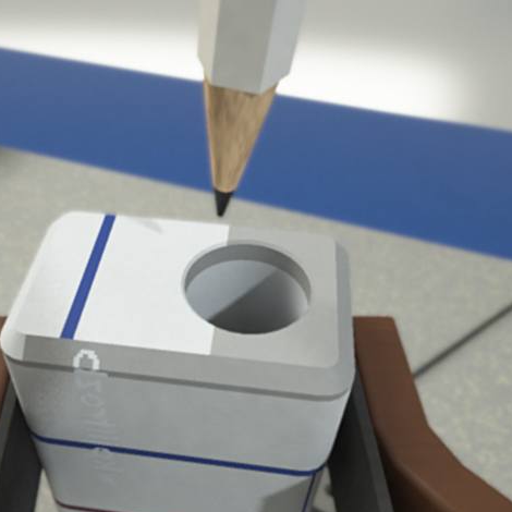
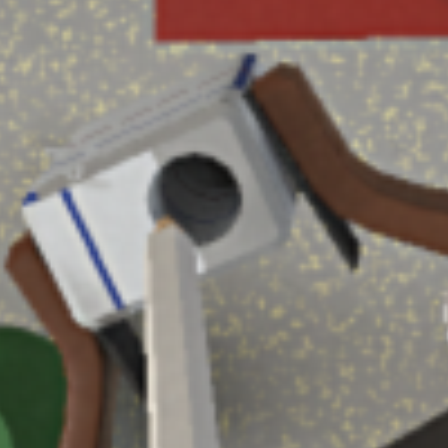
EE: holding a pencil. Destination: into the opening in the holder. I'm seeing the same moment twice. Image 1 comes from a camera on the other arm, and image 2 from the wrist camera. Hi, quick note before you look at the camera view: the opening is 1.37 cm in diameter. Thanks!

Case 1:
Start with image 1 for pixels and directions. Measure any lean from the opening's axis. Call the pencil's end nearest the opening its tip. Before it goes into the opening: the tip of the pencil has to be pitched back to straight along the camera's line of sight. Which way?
Toward the lens

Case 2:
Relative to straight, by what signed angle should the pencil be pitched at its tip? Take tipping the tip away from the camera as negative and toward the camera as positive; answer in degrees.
+7°

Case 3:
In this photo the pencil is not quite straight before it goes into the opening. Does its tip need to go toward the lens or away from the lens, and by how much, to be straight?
Toward the lens, 7°

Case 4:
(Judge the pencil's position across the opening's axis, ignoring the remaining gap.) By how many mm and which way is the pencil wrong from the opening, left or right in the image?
3.3 mm left

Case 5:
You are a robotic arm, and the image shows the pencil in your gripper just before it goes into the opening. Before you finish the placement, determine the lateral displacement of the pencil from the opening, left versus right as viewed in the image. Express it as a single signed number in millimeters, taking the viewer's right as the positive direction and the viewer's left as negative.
-3.3 mm

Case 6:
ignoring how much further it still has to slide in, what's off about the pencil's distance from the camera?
it's too far

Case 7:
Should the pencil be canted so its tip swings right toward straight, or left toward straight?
Right

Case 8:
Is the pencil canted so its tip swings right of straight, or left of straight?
Left
